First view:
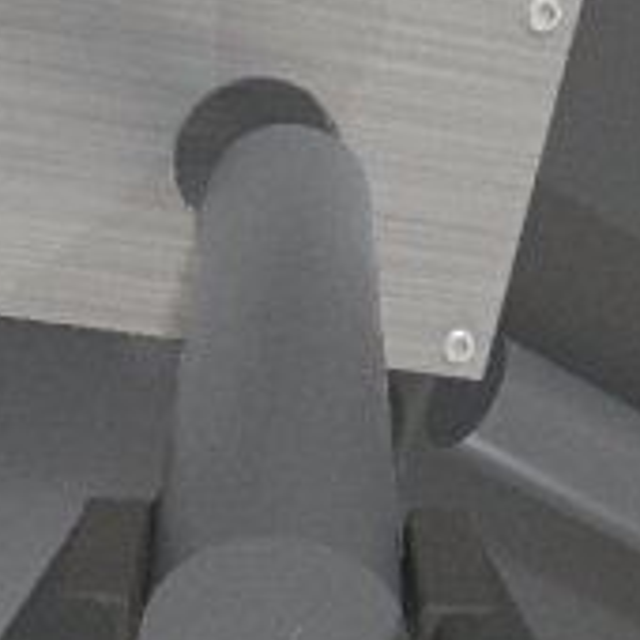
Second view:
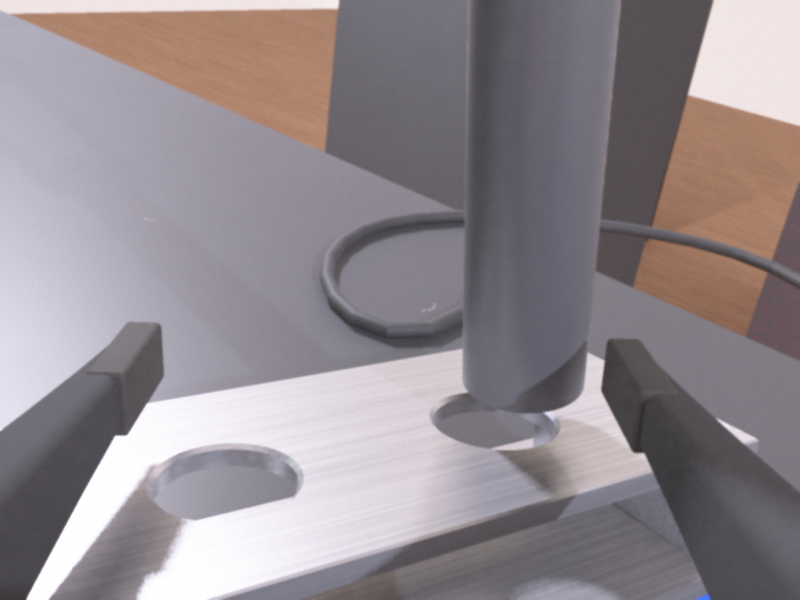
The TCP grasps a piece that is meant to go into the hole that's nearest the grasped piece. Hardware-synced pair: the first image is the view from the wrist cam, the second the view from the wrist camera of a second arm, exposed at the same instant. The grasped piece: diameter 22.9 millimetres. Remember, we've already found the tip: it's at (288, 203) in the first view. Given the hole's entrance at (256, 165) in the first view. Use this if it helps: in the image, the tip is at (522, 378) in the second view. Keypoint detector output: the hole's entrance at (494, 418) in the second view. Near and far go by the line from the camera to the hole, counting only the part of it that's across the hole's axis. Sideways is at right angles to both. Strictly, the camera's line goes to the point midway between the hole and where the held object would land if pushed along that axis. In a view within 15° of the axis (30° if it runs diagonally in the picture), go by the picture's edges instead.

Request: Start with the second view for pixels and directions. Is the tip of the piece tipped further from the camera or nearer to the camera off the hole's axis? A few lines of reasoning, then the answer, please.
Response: If it were straight, the piece would be seen about 67° from end-on
It's seen about 57° from end-on
Its tail end leans 67 - 57 = 10° nearer to the camera, so its tip points further from the camera
Final answer: further

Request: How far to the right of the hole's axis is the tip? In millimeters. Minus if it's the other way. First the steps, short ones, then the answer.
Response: Tip at (522, 378), hole at (494, 418)
Gap along the axis ≈ 8.7 mm
Pushed straight in, it lands at (518, 420)
Its miss has a component of 24.0 px to the right
Scale that way ≈ 5.27 px/mm
Offset = 24.0 / 5.27 = 4.6 mm
Final answer: 4.6

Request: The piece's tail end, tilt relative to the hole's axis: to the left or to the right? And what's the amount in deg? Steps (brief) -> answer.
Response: Tip at (522, 378)
50 mm back along its center line: (537, 117)
If it were straight, that would be at (549, 108)
The difference has a component of 12.4 px to the left
At about 6.1 px/mm, that's 12.4 / 6.1 = 2.0 mm
Its tail end leans asin(2.0 / 50) = 2° that way, so its tip points to the right
Final answer: left, 2°
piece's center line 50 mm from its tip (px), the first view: (283, 371)
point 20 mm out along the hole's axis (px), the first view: (276, 206)
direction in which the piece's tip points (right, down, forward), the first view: [0.01, -0.50, 0.86]
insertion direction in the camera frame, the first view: [-0.15, -0.43, 0.89]
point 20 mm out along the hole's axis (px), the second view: (503, 320)
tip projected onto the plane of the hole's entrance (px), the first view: (280, 185)

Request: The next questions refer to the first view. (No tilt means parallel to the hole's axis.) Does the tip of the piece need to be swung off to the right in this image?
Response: No.

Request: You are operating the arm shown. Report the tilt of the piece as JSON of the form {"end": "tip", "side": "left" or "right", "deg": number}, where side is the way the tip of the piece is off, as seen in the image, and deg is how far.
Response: {"end": "tip", "side": "right", "deg": 10}

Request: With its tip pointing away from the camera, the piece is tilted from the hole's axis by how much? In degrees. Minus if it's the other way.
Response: 0
